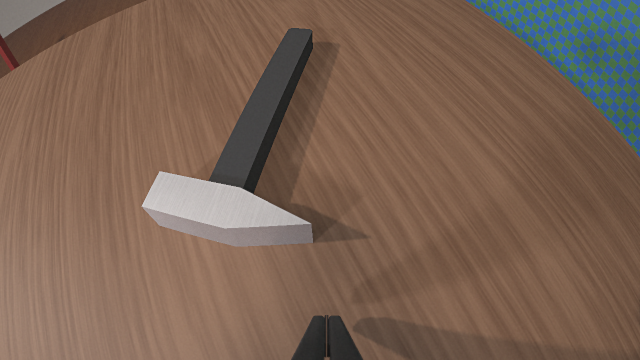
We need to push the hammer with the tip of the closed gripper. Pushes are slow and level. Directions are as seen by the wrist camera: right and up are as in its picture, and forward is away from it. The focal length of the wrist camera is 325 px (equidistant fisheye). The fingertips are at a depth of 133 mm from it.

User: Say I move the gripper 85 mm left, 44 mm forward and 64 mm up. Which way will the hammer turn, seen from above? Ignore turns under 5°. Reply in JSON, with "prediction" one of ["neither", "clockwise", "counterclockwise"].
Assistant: {"prediction": "clockwise"}

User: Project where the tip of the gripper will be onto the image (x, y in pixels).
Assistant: (178, 176)

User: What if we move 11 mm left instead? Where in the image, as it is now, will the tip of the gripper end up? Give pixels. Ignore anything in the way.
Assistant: (301, 320)

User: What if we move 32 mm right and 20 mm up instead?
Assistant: (400, 275)

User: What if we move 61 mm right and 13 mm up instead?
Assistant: (461, 286)

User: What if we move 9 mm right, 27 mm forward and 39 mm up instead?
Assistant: (343, 225)

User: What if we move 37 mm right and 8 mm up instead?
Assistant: (409, 301)

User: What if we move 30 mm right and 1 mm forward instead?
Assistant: (394, 318)
